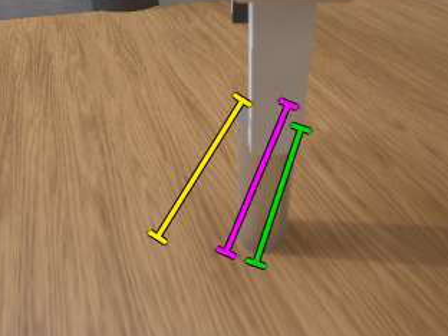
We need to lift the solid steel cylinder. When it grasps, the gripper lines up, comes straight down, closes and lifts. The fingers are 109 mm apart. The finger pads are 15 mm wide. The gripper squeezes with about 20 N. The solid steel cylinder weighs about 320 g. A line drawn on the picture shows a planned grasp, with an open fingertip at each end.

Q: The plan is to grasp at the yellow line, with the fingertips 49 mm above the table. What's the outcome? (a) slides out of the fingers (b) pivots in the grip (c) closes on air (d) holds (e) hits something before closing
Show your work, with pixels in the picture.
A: Open fingertips: (157, 237) and (242, 100)
Way in: clear.
Between the pads: nothing. They close 7 mm to the side of it.
Answer: c
